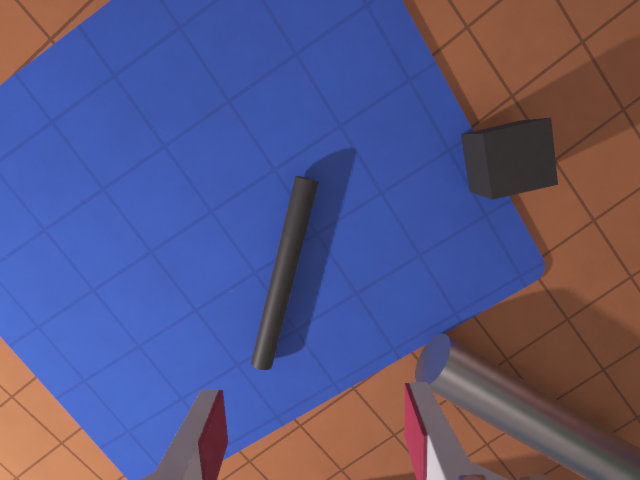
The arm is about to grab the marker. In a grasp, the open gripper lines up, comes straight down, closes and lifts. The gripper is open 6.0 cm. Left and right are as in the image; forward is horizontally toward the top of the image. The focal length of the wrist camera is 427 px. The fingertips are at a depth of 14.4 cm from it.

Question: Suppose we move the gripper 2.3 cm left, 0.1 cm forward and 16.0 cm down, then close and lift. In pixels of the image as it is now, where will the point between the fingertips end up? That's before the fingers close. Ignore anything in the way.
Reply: (284, 268)

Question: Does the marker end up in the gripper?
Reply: Yes

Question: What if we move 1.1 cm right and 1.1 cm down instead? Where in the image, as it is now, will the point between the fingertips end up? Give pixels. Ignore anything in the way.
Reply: (344, 393)

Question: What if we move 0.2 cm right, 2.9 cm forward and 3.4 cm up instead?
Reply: (320, 396)
